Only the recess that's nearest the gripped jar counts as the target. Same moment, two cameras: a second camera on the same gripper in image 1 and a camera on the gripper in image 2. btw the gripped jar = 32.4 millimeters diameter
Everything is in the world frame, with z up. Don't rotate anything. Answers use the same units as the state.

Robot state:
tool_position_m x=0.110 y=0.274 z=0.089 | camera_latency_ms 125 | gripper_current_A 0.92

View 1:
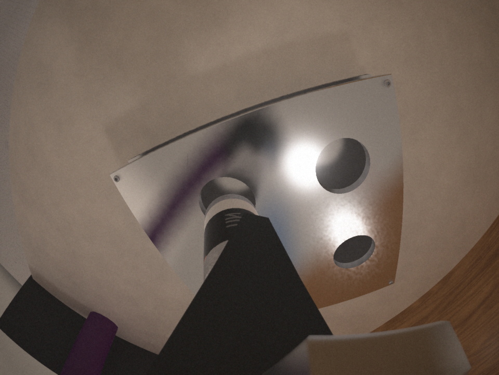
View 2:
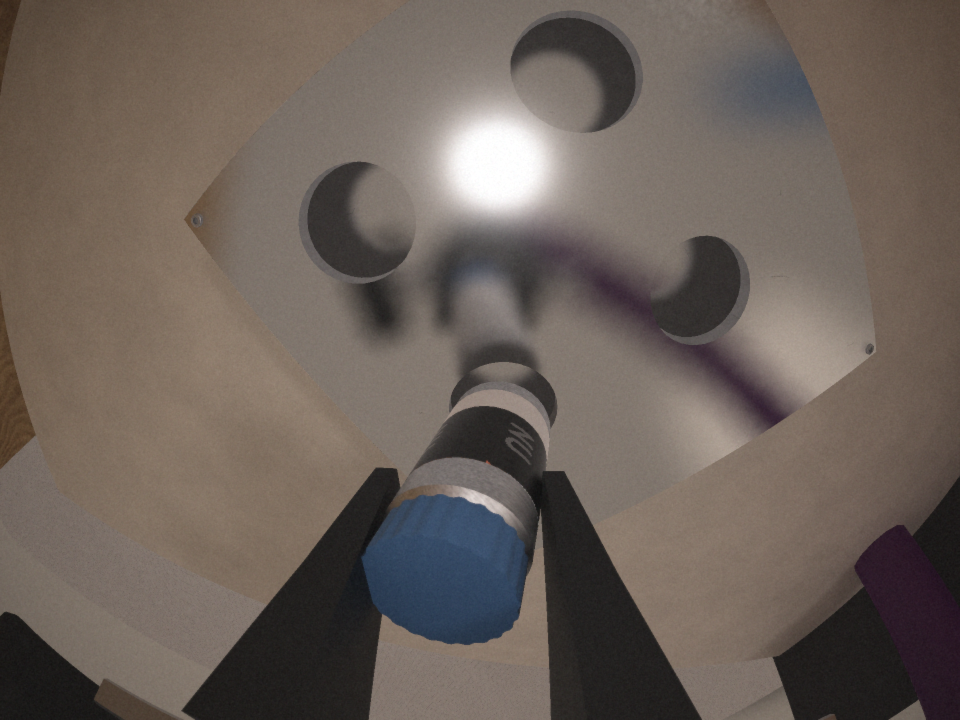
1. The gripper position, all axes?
x=0.110 y=0.274 z=0.089

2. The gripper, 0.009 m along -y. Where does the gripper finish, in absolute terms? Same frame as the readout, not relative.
x=0.110 y=0.265 z=0.089
